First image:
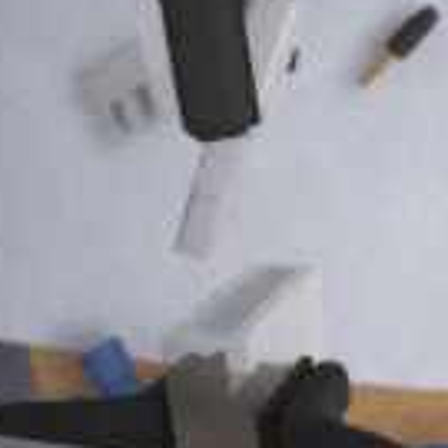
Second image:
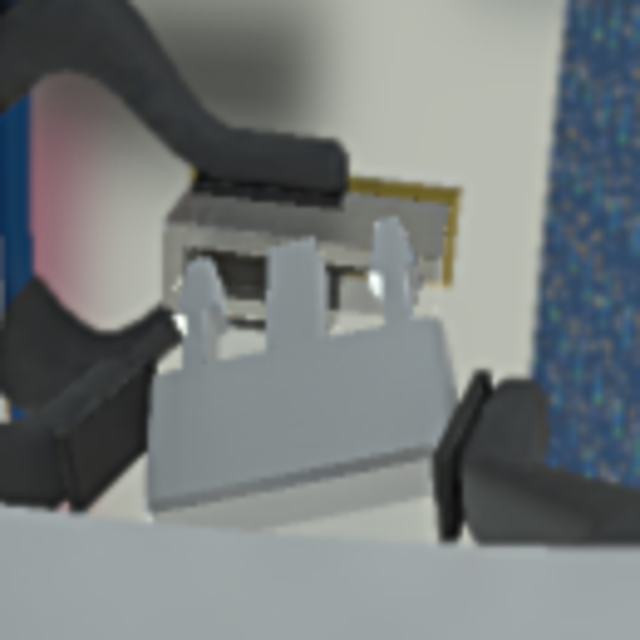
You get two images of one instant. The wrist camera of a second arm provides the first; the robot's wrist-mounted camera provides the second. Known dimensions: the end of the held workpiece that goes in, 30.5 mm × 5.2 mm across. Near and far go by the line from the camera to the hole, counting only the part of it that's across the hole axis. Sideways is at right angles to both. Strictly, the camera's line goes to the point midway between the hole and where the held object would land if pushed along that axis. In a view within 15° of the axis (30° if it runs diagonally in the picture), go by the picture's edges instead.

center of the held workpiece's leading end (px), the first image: (201, 241)
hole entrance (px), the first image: (248, 295)
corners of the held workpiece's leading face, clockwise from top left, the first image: (194, 225), (223, 234), (208, 262), (173, 251)
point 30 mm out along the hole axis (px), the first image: (237, 98)
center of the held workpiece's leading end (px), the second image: (296, 254)
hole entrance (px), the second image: (297, 283)
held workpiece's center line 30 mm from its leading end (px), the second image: (302, 445)
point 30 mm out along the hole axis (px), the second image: (252, 396)
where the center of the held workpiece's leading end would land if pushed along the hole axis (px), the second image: (307, 230)
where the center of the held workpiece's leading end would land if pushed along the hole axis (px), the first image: (205, 292)

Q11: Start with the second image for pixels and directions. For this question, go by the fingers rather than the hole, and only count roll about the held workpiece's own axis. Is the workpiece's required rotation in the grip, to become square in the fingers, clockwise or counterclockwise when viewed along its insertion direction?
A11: Clockwise

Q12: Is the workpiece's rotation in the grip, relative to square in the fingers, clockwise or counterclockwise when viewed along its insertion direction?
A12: Counterclockwise

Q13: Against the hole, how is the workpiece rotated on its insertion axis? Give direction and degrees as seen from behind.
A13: Anticlockwise 17°

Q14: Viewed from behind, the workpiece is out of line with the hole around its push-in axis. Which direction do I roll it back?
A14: Clockwise

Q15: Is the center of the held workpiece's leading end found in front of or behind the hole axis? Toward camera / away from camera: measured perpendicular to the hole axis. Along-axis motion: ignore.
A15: in front

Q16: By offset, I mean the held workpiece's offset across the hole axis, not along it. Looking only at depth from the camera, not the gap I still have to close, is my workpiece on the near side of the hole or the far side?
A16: It's on the near side.

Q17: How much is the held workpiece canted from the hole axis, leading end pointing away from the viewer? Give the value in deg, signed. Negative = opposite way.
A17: -14

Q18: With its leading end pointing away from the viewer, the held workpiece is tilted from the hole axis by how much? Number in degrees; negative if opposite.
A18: -14

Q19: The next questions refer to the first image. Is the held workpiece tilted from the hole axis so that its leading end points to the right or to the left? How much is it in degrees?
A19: left, 21°

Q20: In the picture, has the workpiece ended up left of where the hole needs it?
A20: Yes
